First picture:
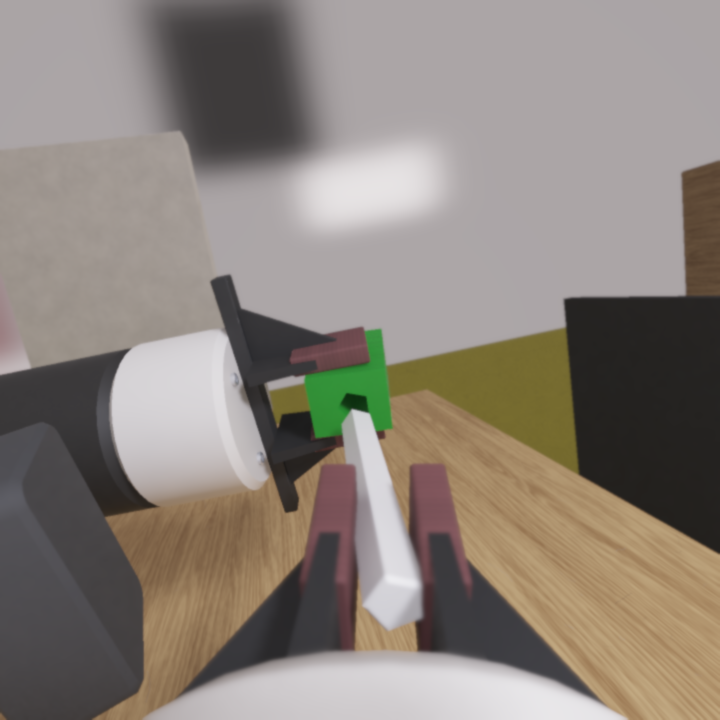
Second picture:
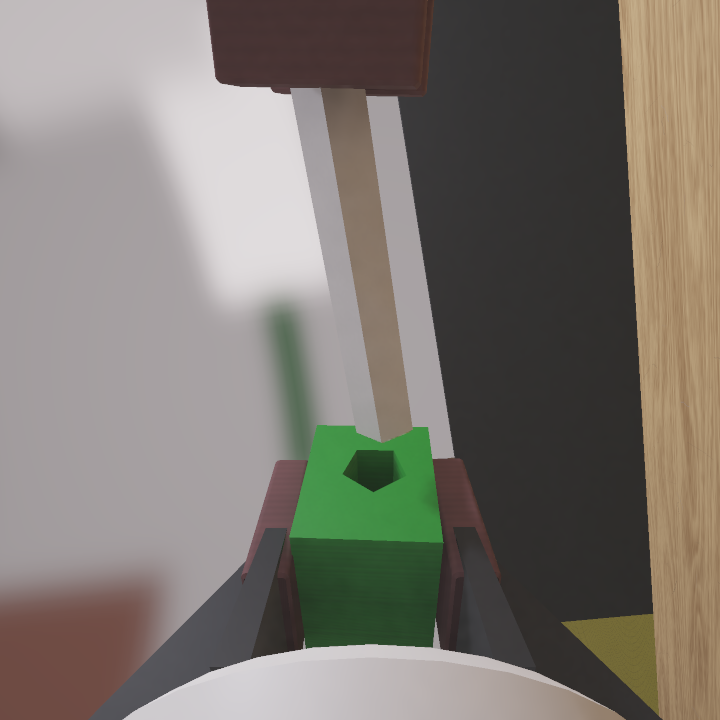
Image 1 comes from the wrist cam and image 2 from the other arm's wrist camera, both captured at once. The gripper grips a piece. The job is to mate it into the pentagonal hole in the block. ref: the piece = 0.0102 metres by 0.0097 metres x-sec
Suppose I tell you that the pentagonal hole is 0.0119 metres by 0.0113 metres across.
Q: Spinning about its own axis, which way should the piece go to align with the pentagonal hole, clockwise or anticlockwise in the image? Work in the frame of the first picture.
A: It should go anticlockwise.
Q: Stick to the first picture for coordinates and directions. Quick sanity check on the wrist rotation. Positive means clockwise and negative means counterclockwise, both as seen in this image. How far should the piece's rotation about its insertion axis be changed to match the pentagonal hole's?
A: -7°
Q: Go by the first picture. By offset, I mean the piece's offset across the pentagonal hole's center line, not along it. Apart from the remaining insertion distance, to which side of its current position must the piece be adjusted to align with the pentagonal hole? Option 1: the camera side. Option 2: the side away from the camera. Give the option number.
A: 1
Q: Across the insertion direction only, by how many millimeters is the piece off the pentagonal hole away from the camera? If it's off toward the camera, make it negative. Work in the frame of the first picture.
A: +2 mm
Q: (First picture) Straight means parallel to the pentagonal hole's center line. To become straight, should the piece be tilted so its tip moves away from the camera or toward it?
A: It should be tilted so its tip moves toward the camera.
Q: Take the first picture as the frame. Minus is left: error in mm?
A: 1 mm
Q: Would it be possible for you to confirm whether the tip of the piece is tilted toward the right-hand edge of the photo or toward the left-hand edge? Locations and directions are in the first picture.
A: It is tilted toward the left-hand edge.
